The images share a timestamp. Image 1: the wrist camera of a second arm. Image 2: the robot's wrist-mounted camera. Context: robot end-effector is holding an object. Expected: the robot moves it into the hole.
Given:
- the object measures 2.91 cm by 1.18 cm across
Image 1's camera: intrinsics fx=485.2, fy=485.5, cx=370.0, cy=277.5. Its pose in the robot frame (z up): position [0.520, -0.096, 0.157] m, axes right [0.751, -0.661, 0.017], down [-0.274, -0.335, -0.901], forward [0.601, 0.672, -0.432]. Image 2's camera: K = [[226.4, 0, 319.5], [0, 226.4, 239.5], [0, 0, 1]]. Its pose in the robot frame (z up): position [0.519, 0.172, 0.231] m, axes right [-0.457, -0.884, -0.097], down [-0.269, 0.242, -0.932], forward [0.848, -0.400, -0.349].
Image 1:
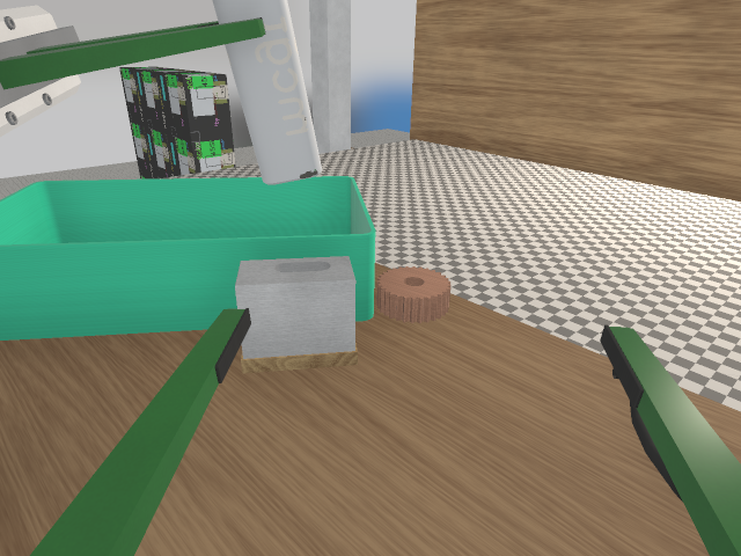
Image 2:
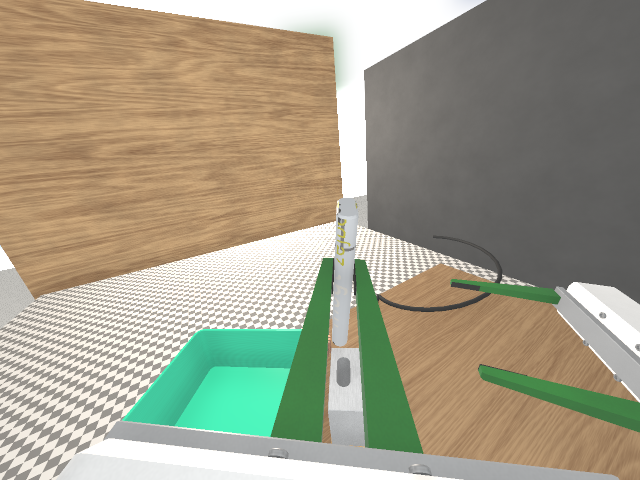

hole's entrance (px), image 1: [302, 266]
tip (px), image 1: [293, 177]
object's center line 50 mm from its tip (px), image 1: [266, 67]
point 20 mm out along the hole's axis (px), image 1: [301, 230]
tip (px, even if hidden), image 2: [339, 330]
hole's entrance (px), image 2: [343, 371]
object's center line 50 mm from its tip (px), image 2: [342, 283]
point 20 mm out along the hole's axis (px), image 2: [342, 353]
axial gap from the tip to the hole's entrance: 47.4 mm
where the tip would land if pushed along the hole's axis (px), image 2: [343, 373]
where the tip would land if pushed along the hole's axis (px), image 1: [297, 266]
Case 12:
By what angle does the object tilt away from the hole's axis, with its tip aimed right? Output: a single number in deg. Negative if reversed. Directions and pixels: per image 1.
10
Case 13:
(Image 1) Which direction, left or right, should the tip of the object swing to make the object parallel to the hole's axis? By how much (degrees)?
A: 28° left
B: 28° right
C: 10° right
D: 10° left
D
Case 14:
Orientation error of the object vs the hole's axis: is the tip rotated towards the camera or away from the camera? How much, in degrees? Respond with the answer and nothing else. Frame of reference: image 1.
away, 6°
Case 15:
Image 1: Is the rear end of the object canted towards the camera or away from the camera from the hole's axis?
towards
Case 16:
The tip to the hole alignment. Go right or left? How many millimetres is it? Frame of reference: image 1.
right, 2.5 mm
